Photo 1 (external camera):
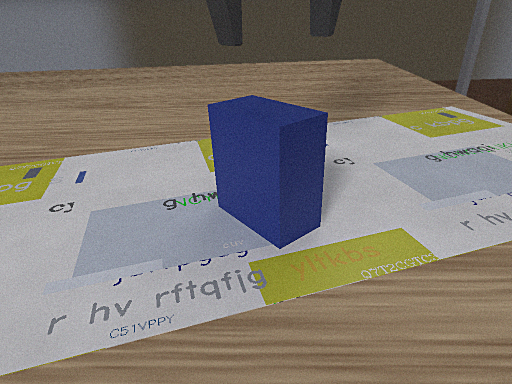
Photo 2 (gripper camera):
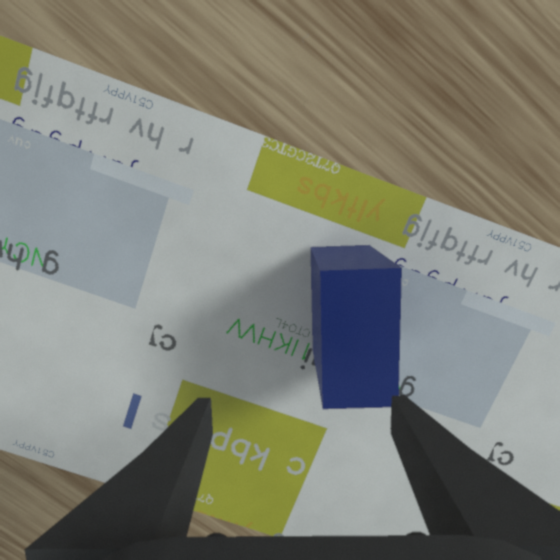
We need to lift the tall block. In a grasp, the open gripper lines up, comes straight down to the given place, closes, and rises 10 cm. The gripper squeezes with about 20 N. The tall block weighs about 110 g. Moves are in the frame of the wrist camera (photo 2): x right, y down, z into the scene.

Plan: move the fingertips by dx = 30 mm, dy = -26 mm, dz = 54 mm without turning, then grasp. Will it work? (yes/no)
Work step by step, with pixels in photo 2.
Open fingertips: [294, 322] and [425, 321]
Their height above the table: 36 mm
Way in: clear.
The fingers overlap it by 29 mm from their tips.
Width at the pads: 31 mm
Once gripped, the pads press on it head-on.
Weight: about 110 g
Center of mass: [348, 316], 2 mm horizontally from the middle of where it's gripped
The pads can hold that.
Answer: yes

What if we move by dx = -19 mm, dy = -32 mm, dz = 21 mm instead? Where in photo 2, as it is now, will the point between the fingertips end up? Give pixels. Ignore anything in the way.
[250, 315]

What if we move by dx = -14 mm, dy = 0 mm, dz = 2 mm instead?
[261, 412]

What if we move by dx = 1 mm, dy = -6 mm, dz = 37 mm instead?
[300, 373]
